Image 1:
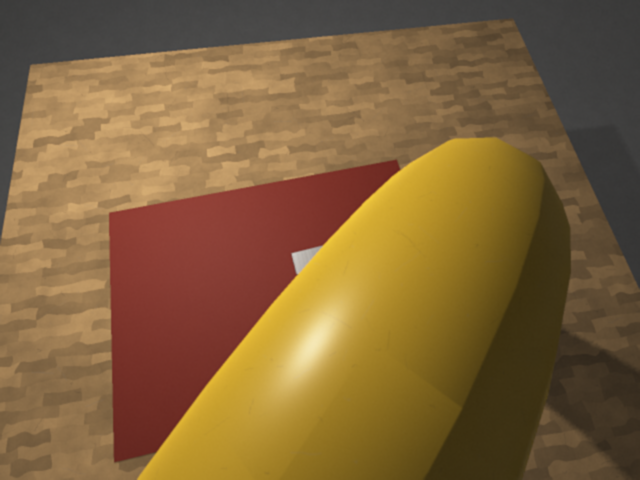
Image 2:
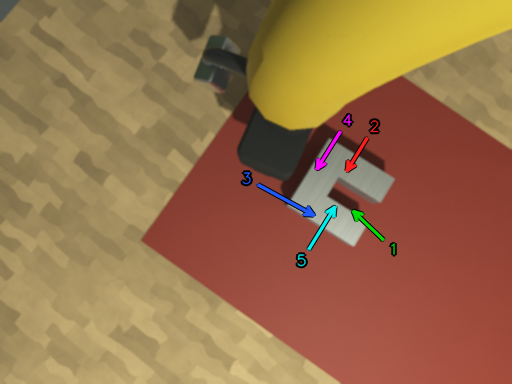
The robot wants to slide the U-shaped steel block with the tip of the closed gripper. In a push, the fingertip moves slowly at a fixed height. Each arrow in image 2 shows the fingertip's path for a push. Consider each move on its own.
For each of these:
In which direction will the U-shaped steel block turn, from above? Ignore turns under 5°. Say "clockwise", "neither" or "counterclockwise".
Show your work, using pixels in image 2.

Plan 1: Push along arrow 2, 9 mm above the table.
Center of mass: (335, 191)
Path: (366, 138) to (347, 170)
The line of the push goes through the center of mass.
That leaves almost no lever to turn it.
Answer: neither

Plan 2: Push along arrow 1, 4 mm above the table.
Center of mass: (335, 191)
Path: (382, 239) to (353, 211)
The line of the push goes through the center of mass.
That leaves almost no lever to turn it.
Answer: neither
